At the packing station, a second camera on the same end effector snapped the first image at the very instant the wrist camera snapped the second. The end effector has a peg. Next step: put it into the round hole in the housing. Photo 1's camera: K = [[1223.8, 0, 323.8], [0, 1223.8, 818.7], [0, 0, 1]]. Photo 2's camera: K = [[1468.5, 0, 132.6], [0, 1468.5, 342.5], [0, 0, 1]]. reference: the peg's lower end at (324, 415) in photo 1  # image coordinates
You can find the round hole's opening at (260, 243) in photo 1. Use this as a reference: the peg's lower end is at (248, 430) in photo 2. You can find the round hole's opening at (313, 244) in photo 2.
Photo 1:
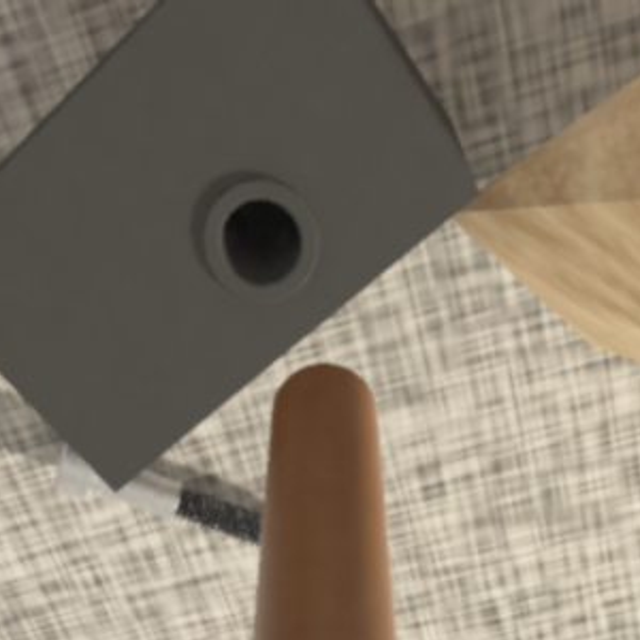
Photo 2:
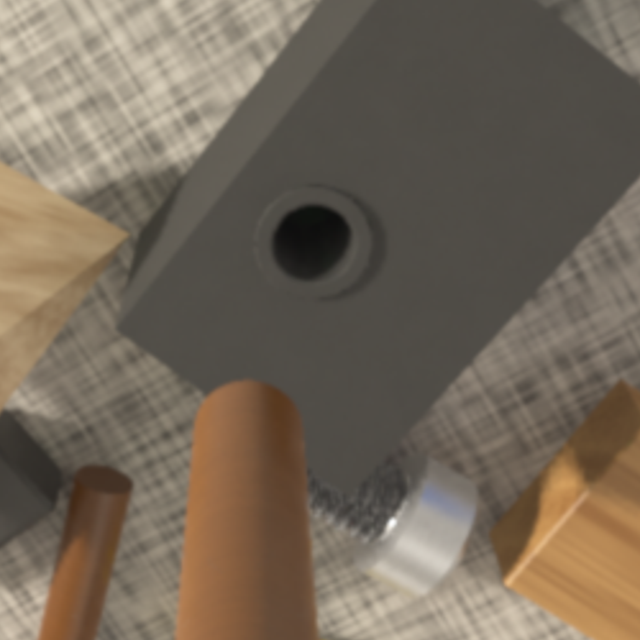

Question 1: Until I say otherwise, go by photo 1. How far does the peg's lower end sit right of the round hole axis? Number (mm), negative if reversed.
11.8
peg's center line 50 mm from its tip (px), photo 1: (324, 602)
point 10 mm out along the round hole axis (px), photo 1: (258, 259)
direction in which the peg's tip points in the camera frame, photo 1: [0.00, -0.64, 0.76]
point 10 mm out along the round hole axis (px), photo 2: (315, 260)
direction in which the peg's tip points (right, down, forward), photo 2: [0.08, -0.36, 0.93]
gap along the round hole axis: 79.2 mm
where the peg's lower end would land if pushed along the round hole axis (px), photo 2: (249, 253)
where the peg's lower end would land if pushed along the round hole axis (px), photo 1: (324, 249)

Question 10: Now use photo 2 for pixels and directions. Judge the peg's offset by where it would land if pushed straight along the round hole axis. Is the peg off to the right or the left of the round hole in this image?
The left

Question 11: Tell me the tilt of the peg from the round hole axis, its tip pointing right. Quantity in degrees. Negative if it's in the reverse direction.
0

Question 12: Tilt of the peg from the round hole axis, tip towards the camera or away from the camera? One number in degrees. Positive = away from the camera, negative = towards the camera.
0
